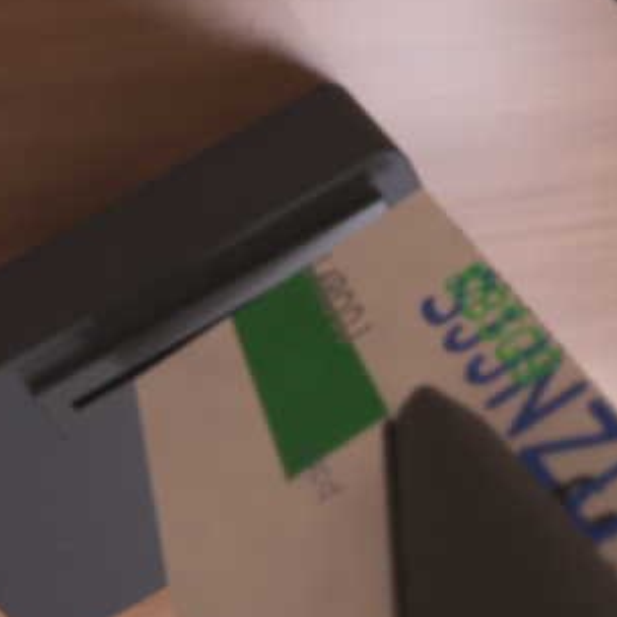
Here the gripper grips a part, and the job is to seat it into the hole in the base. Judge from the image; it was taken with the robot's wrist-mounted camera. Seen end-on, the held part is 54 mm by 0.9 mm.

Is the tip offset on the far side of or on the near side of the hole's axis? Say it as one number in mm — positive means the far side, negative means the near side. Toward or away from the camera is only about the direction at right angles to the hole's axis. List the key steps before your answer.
Tip at (280, 285), hole at (224, 321)
Gap along the axis ≈ 3.2 mm
Pushed straight in, it lands at (276, 276)
Its miss has a component of 22.9 px to the near side
Scale that way ≈ 5.51 px/mm
Offset = 22.9 / 5.51 = 4.2 mm
Final answer: -4.2

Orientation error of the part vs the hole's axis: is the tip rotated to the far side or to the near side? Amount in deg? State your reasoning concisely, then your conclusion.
Tip at (280, 285)
50 mm back along its center line: (368, 477)
If it were straight, that would be at (368, 477)
The difference has a component of 0.0 px to the near side
At about 6.81 px/mm, that's 0.0 / 6.81 = 0.0 mm
Its back end leans asin(0.0 / 50) = 0° that way
Final answer: 0 deg

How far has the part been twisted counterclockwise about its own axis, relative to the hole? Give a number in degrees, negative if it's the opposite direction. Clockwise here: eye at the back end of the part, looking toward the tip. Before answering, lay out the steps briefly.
Across its tip, its midline runs from (143, 376) to (416, 193)
Matched to the hole, that would run from (136, 367) to (422, 203)
So it's rolled about 5° counterclockwise
Final answer: 5

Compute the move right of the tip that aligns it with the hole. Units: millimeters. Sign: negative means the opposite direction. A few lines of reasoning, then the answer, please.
Tip at (280, 285), hole at (224, 321)
Gap along the axis ≈ 3.2 mm
Pushed straight in, it lands at (276, 276)
Its miss has a component of 64.4 px right
Scale that way ≈ 6.35 px/mm
Offset = 64.4 / 6.35 = 10.1 mm
Final answer: -10.1

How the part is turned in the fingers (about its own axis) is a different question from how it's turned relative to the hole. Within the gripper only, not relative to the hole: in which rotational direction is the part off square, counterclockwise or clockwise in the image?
Clockwise

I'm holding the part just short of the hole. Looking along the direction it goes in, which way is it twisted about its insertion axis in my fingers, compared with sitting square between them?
Clockwise

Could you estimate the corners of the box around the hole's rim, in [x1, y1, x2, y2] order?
[73, 233, 373, 409]

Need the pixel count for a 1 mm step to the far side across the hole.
5.5

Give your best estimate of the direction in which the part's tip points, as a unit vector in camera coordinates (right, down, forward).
[-0.26, -0.40, 0.88]

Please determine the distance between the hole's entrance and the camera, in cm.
17.5 cm
